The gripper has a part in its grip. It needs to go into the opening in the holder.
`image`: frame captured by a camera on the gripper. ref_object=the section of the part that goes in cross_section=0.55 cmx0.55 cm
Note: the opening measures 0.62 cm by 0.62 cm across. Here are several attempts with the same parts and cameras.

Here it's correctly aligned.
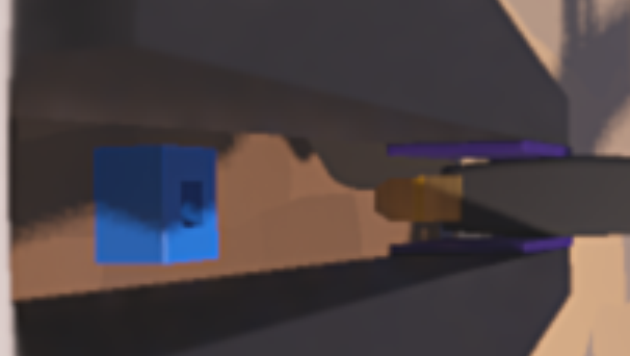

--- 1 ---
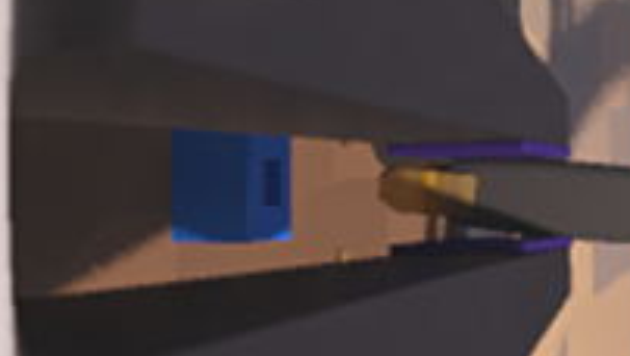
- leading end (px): (379, 184)
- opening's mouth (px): (271, 182)
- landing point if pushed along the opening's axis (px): (254, 184)

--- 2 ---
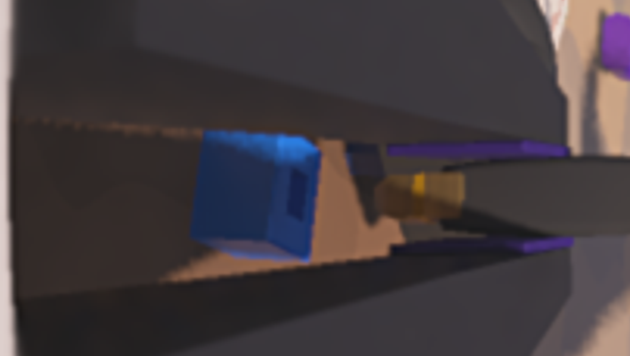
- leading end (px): (378, 199)
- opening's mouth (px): (297, 194)
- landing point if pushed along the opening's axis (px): (297, 195)

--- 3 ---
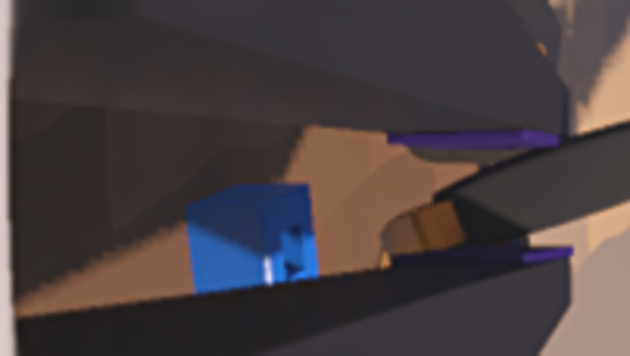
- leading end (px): (386, 242)
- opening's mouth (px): (293, 251)
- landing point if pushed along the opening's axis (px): (304, 242)

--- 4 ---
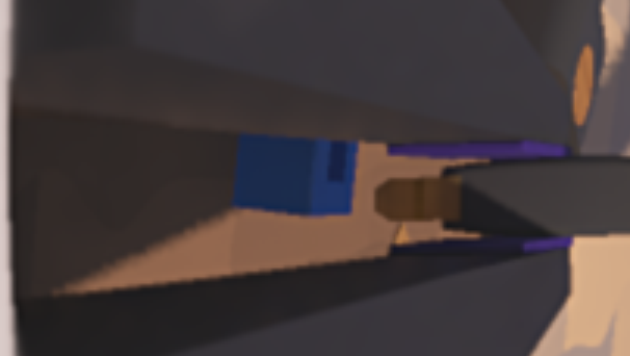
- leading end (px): (378, 200)
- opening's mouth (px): (337, 158)
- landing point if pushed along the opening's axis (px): (322, 193)

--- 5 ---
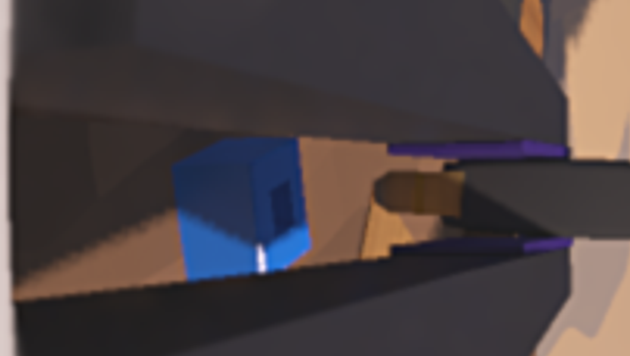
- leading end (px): (377, 191)
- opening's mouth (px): (282, 208)
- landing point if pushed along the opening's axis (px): (297, 192)

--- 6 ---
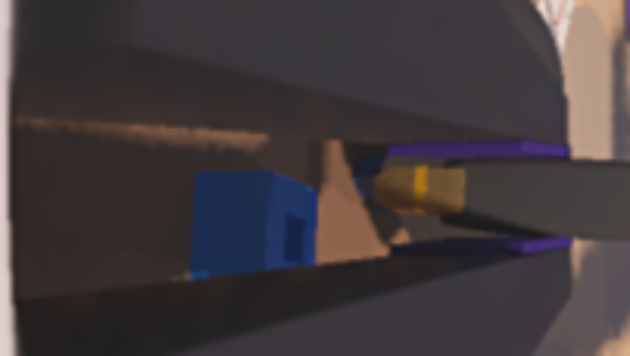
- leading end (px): (377, 189)
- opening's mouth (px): (294, 239)
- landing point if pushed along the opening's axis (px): (297, 191)

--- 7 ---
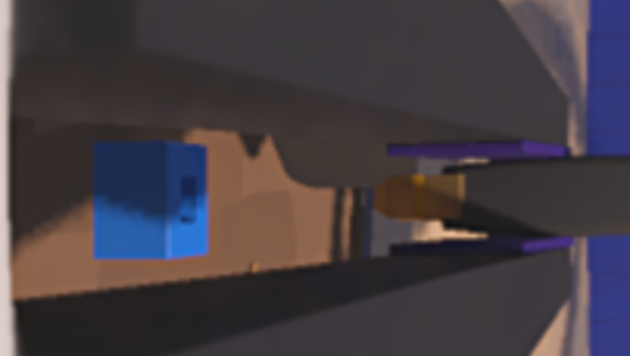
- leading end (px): (378, 199)
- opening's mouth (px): (189, 199)
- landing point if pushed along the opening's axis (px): (173, 201)
